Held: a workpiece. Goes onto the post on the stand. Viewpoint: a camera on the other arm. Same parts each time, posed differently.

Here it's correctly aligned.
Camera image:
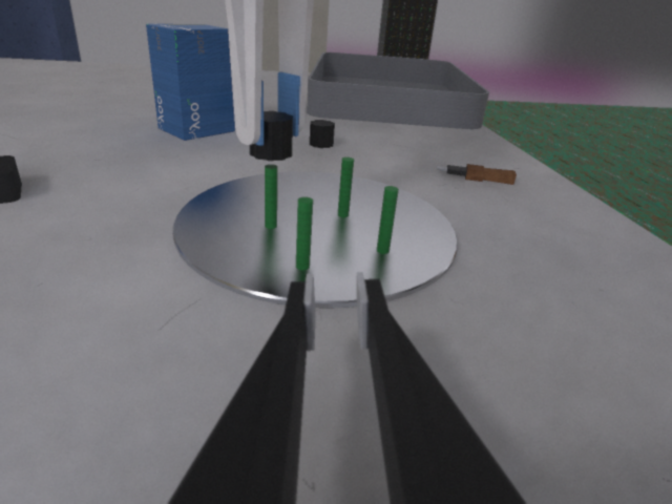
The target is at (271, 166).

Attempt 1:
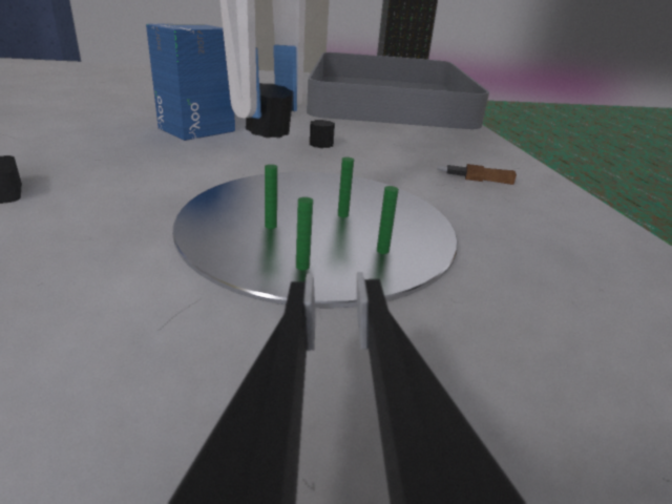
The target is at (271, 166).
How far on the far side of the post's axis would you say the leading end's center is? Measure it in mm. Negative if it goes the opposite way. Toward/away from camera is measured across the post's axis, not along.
-1.4
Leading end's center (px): (267, 129)

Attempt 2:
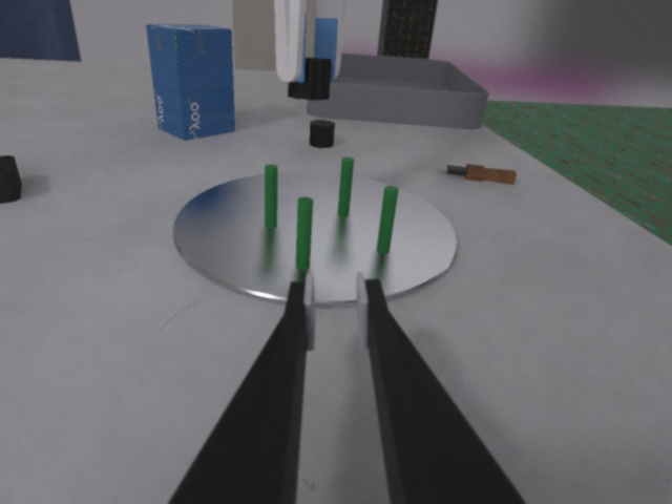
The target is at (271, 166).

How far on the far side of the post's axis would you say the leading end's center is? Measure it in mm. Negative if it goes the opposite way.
16.6
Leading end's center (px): (308, 97)

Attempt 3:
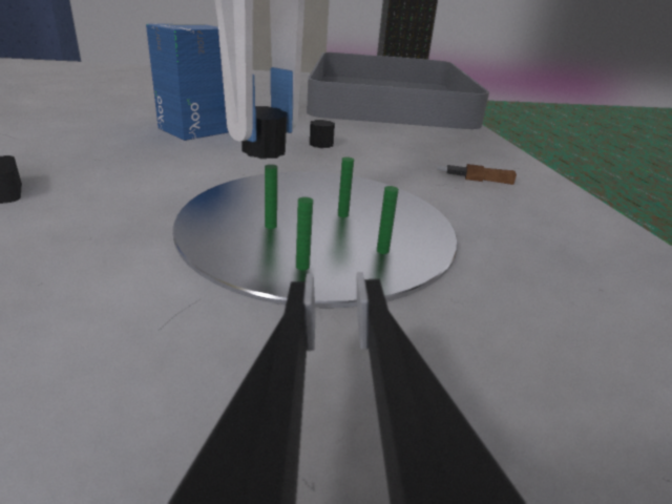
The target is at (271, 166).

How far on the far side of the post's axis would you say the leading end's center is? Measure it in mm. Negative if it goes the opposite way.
-2.8
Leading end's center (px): (263, 150)

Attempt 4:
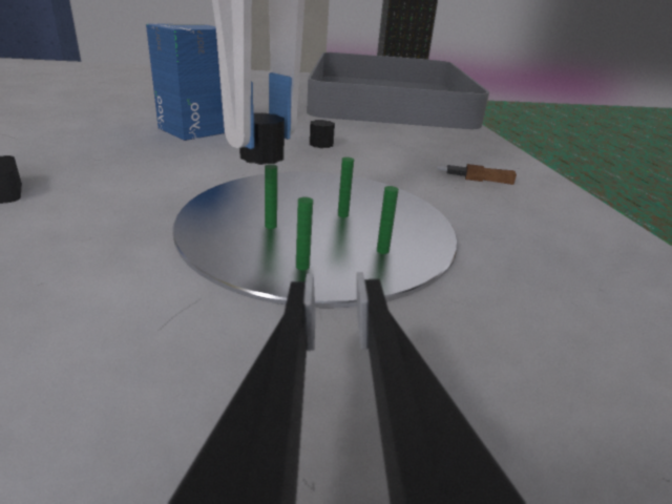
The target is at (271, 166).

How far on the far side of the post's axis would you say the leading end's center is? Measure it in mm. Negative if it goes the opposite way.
-6.6
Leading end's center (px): (262, 157)

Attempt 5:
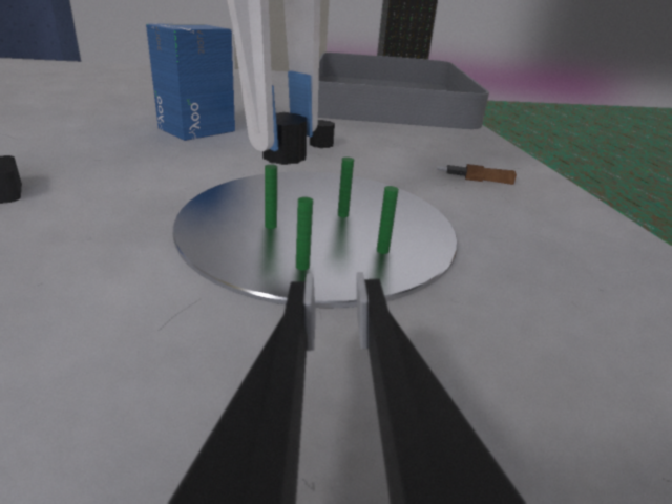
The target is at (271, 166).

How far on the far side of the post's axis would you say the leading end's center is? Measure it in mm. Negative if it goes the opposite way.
-6.1
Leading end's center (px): (284, 156)

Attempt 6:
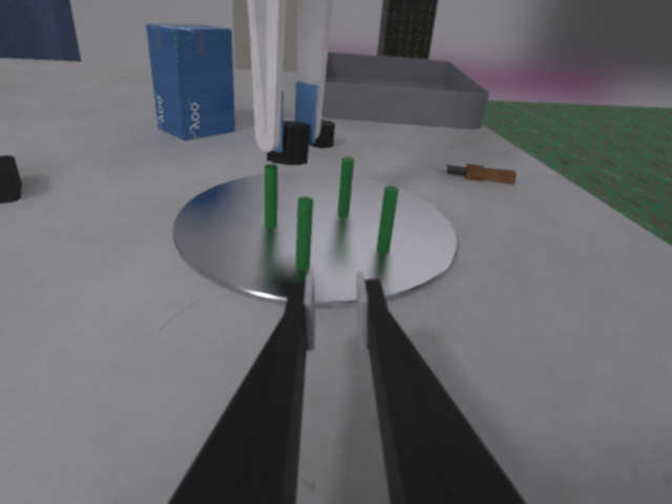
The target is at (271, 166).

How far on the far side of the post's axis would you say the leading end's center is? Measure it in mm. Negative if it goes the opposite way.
4.8
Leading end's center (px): (287, 160)

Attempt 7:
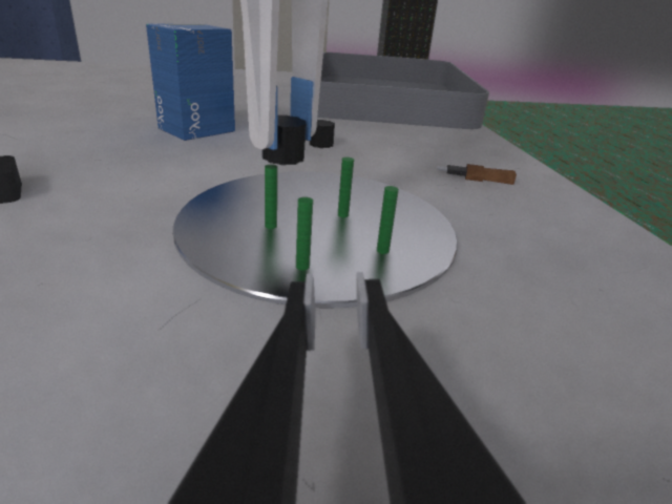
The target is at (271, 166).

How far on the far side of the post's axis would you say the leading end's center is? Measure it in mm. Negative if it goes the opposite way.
1.3
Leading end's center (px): (283, 157)
